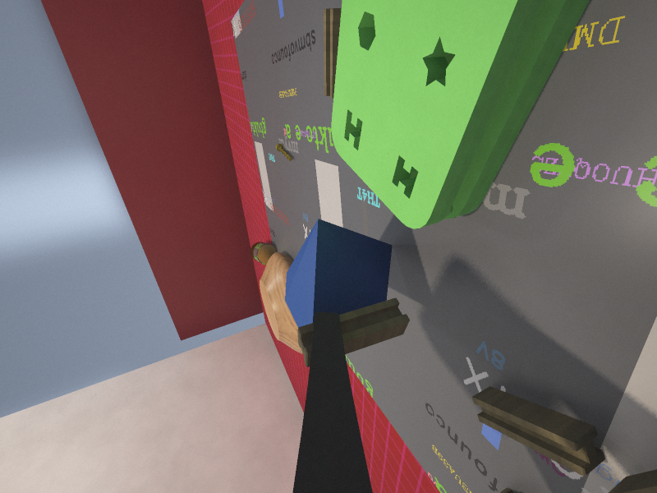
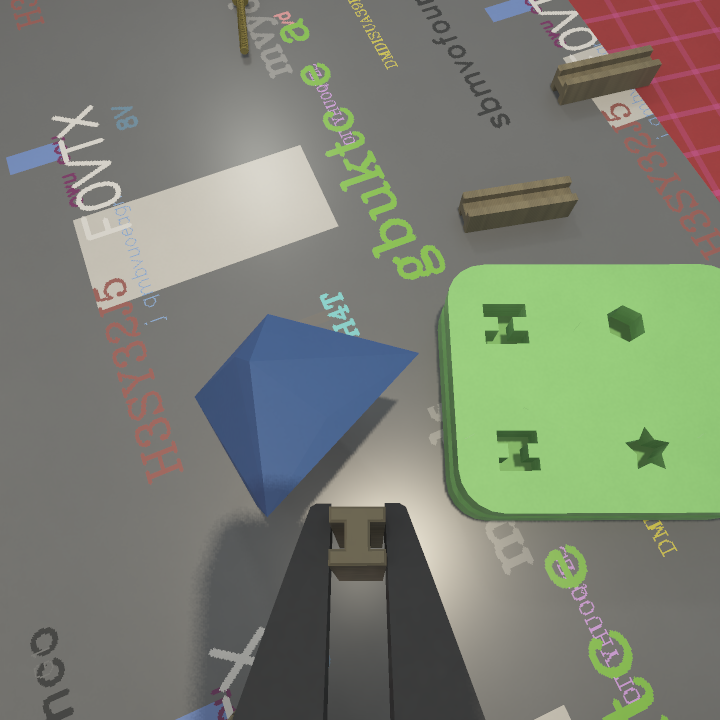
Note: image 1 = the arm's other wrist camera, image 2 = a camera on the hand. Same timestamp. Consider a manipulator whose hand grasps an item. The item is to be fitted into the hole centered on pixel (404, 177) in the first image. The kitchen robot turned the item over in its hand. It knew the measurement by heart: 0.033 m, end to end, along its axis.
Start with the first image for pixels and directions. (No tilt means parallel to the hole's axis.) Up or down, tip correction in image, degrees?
Up 3°
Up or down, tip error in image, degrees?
Down 3°
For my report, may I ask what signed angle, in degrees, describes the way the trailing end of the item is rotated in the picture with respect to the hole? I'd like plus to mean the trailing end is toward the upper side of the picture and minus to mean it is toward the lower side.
+3°
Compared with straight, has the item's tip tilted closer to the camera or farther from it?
Closer to the camera.
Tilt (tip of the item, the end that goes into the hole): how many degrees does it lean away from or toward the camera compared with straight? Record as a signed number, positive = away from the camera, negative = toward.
-4°
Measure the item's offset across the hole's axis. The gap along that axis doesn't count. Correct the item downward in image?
No
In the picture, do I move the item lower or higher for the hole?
Move it higher in the picture.
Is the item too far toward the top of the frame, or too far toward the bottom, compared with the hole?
Too far toward the bottom
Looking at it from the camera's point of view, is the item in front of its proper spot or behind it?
behind
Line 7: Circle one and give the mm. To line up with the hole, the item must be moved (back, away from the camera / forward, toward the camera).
Forward, toward the camera, 15.9 mm
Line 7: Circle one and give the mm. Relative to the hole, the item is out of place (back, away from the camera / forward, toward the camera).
Back, away from the camera, 15.9 mm
